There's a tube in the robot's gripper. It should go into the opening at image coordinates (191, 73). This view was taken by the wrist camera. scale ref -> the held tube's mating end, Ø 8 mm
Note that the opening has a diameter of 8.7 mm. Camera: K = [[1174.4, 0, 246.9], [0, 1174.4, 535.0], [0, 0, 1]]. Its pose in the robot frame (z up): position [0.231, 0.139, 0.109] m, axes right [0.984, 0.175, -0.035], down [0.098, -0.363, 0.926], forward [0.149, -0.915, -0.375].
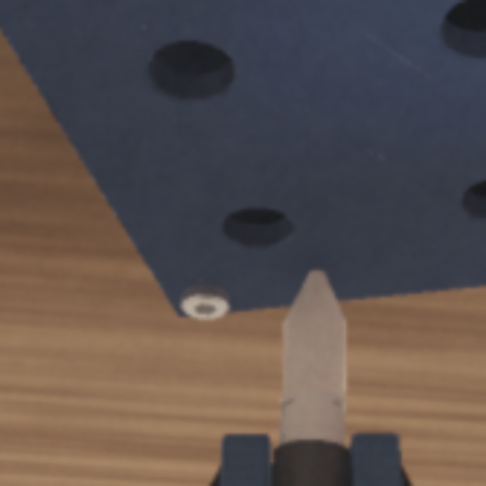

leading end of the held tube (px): [316, 274]
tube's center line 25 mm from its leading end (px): [311, 455]
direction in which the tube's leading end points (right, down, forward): [0.04, -0.96, 0.27]
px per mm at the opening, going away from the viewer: 6.8
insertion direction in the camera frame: [0.02, -0.95, 0.30]
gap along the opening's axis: 0.2 mm
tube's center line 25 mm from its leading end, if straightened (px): [317, 453]
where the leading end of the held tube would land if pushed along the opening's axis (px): [316, 272]
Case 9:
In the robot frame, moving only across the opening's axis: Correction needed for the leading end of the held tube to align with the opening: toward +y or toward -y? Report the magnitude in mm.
+y, 34.8 mm
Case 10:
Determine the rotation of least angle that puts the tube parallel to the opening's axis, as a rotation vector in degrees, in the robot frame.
[-2, 1, 0]
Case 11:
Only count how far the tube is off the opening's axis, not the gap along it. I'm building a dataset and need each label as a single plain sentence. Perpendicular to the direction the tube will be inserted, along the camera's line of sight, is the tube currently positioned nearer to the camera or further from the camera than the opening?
It is positioned further from the camera.
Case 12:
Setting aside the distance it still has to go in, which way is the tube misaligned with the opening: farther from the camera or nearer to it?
Farther
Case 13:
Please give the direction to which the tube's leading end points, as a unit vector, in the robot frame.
[-0.01, 0.10, -0.99]
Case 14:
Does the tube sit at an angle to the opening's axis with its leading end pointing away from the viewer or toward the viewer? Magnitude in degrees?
toward, 1.4 deg
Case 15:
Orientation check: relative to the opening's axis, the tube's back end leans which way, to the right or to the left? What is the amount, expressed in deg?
left, 1.4 deg
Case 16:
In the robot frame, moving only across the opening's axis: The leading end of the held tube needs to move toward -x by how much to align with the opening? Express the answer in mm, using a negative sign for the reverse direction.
20.8
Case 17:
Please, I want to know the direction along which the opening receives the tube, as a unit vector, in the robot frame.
[-0.03, 0.08, -1.00]
